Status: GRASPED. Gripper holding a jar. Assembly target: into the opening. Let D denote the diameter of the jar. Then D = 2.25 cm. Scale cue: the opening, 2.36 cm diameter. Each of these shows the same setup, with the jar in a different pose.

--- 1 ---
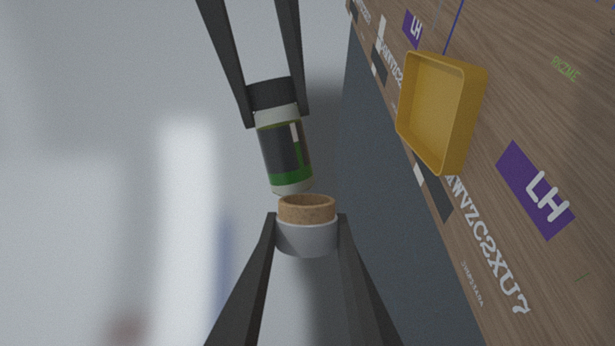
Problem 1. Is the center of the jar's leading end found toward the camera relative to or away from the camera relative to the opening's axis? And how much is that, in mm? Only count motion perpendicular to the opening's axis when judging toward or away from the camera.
Away, 2.0 mm
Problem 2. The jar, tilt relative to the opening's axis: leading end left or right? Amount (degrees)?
Right, 13 deg
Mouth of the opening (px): [306, 199]

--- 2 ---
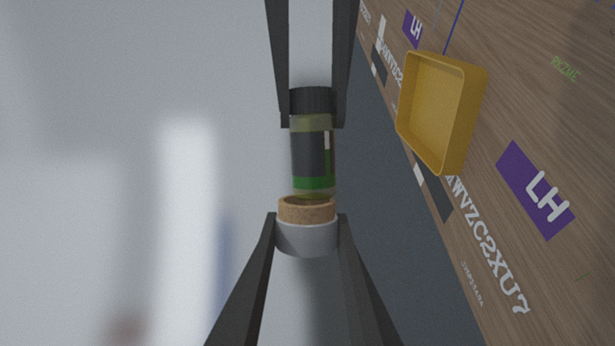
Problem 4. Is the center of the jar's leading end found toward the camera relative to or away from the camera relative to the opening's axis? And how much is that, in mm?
Away, 3.4 mm
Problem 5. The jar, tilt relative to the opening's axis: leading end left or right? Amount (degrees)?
Right, 3 deg
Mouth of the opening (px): [306, 199]

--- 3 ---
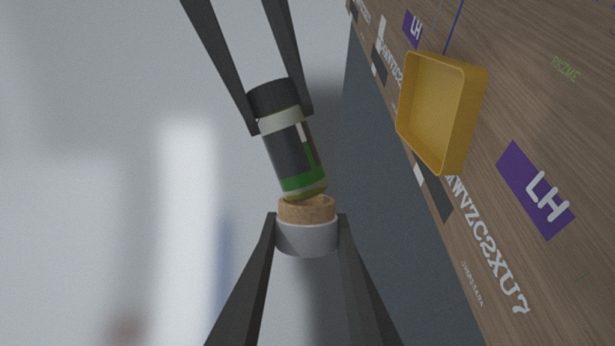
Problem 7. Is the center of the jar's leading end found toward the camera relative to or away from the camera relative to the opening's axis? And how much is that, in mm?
Toward, 5.7 mm
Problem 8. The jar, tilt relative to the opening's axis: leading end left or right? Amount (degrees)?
Right, 20 deg
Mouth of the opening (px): [306, 199]

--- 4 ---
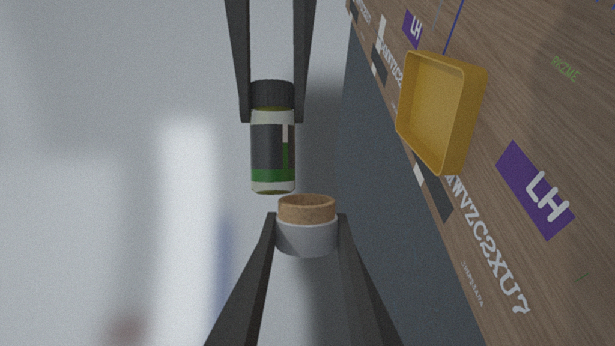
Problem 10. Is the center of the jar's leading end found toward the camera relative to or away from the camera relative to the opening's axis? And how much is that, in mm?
Away, 2.6 mm
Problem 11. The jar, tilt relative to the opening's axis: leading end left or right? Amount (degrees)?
0 deg
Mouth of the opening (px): [306, 199]

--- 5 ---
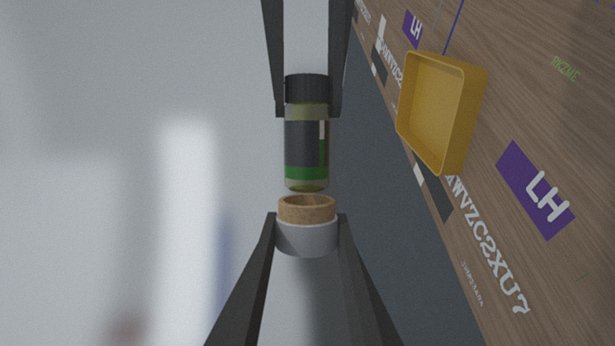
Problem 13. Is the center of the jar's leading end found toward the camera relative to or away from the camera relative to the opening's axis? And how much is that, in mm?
0.0 mm
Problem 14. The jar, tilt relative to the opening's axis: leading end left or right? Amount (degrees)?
0 deg
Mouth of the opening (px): [306, 199]

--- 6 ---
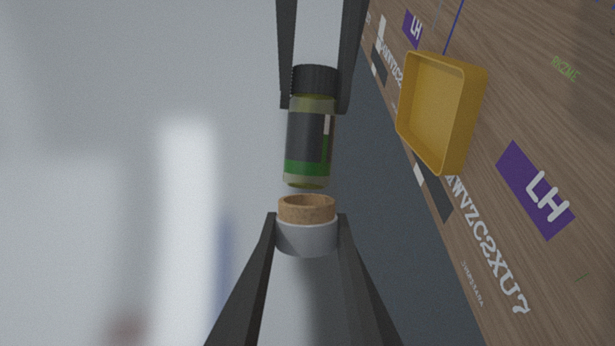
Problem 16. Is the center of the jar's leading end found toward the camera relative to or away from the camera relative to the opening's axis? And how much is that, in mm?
Toward, 6.6 mm
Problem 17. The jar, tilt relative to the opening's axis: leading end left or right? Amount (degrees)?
Left, 5 deg
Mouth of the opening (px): [306, 199]

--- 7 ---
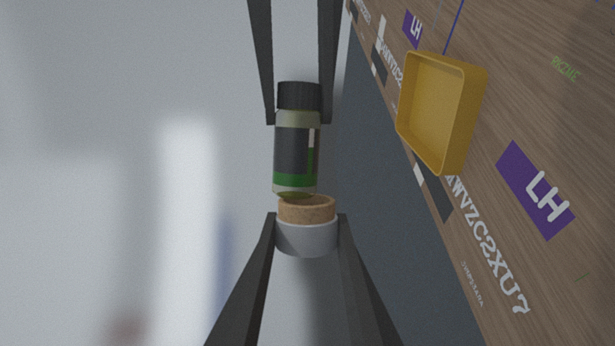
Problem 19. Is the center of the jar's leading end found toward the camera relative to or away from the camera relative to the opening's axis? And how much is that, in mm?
0.0 mm
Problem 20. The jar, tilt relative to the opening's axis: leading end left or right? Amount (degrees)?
Left, 3 deg
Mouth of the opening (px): [306, 199]

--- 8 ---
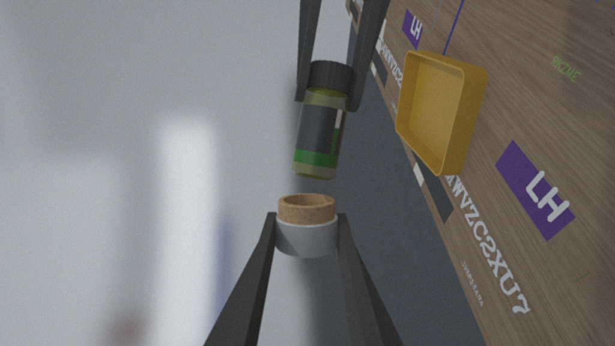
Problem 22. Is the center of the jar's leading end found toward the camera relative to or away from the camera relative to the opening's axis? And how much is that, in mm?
Away, 0.3 mm
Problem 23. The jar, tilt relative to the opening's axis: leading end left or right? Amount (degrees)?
Left, 10 deg
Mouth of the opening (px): [306, 199]
